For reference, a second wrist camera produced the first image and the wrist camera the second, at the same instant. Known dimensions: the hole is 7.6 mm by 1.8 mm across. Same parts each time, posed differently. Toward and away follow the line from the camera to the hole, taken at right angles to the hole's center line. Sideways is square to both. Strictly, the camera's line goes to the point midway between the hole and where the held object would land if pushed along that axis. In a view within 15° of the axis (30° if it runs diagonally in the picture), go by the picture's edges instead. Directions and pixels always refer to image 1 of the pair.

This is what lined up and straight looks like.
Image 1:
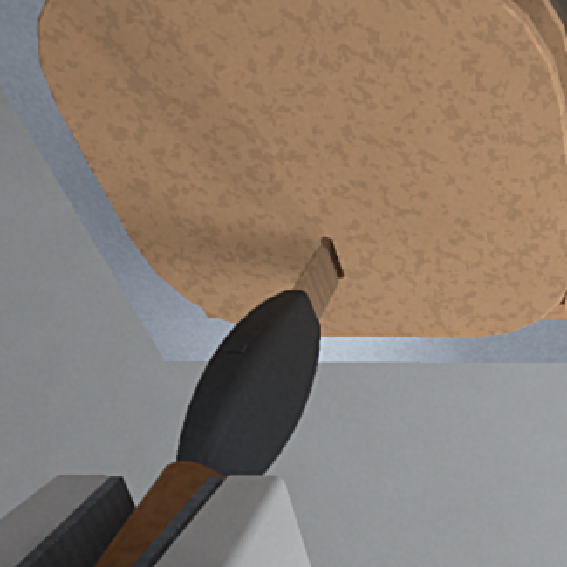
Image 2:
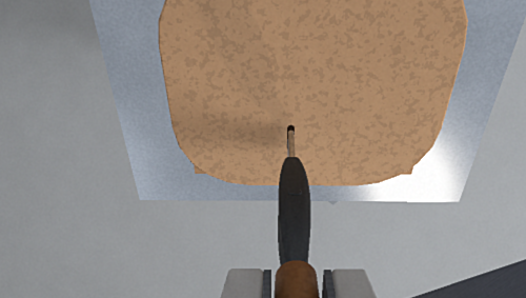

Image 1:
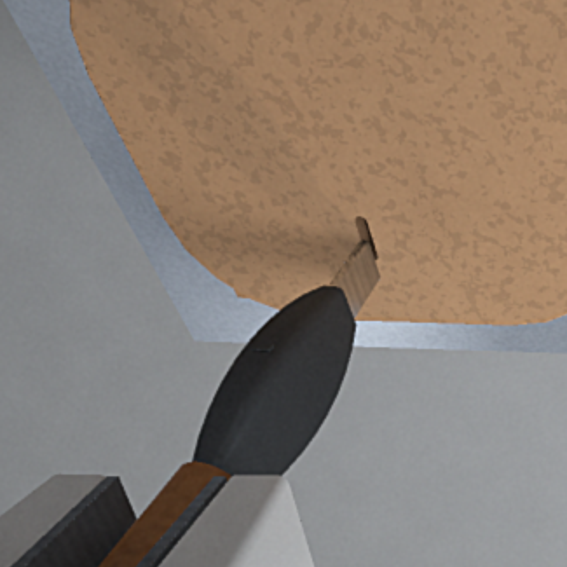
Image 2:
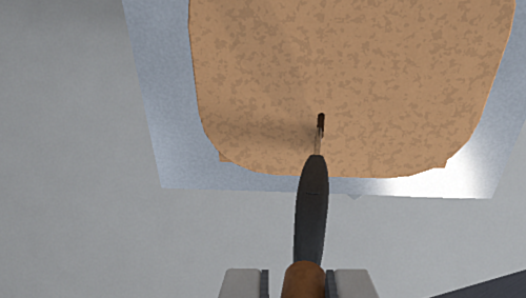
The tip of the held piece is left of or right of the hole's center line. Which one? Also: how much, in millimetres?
2 mm right
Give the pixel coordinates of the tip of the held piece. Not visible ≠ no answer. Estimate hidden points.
x=370, y=259

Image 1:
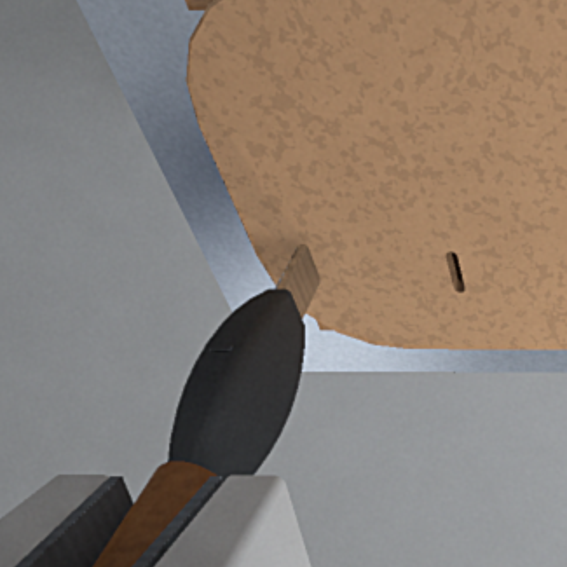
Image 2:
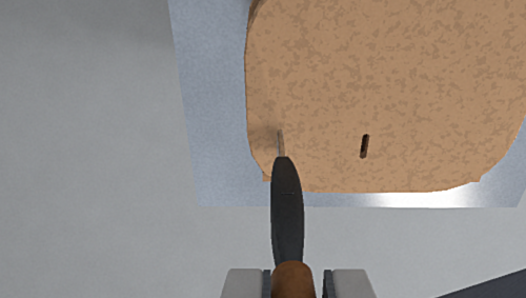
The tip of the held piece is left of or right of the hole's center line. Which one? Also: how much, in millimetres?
19 mm left
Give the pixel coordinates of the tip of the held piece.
x=309, y=263

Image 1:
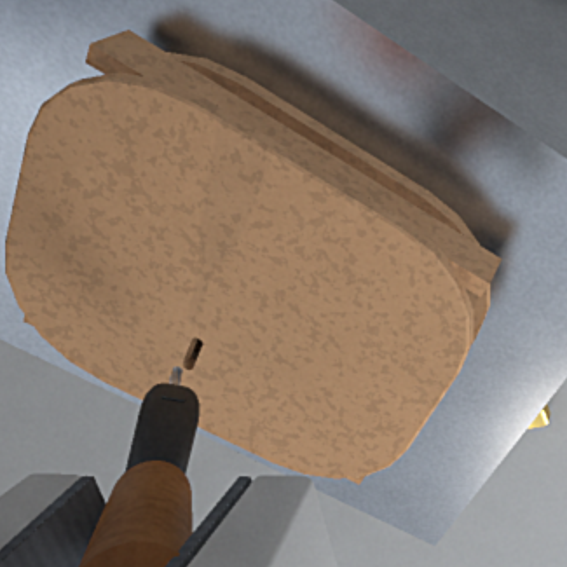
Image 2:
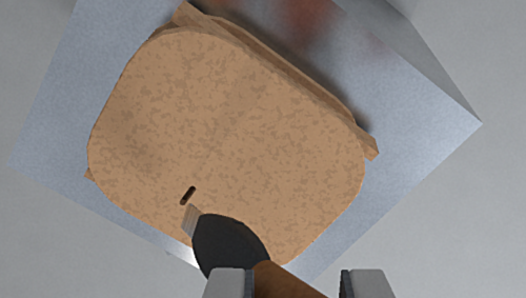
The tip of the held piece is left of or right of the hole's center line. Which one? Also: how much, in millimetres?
1 mm right
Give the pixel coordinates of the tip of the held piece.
x=173, y=387

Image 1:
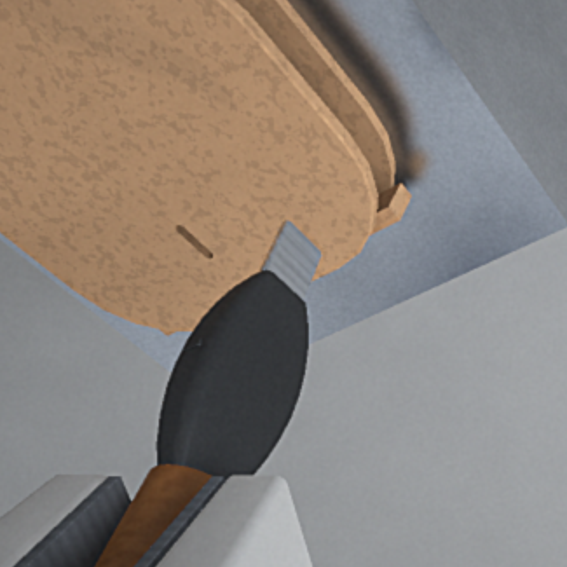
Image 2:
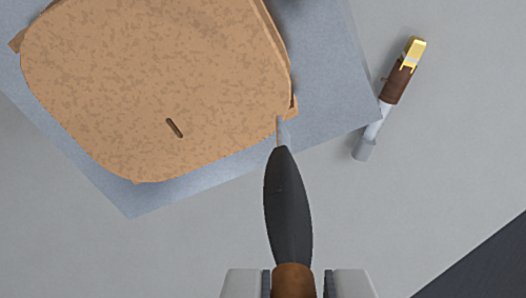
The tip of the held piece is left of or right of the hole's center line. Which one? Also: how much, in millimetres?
12 mm right
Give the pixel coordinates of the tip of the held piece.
x=302, y=238
